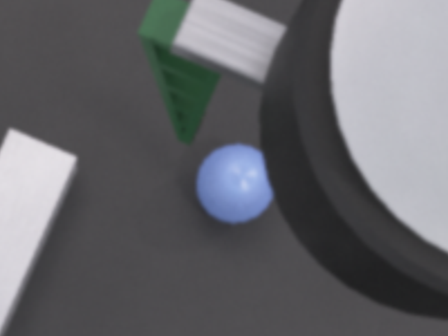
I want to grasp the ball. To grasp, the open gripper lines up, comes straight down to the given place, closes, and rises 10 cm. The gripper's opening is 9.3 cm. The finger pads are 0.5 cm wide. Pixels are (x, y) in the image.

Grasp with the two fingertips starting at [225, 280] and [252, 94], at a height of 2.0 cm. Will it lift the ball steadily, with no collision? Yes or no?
Yes
